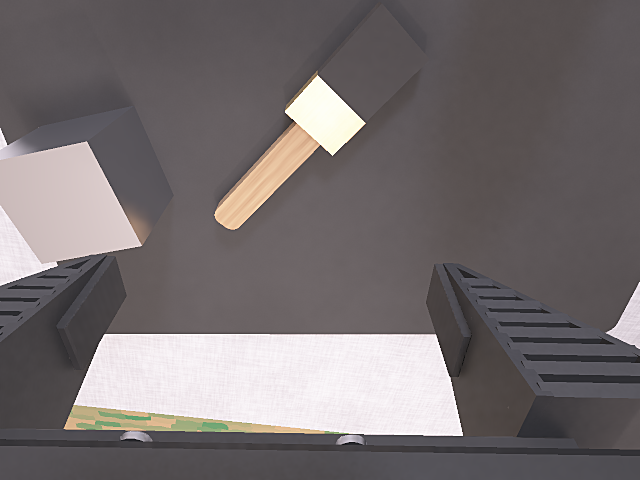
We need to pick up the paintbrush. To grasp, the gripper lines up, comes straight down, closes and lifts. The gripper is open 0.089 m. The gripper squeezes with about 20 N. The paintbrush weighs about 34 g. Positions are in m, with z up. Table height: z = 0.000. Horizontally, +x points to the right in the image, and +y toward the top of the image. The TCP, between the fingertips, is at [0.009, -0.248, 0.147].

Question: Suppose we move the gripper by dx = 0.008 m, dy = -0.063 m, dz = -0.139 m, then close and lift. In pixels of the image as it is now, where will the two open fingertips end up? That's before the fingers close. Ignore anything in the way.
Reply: [243, 219] and [381, 222]

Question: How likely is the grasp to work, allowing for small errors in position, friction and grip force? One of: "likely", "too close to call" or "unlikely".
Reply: unlikely
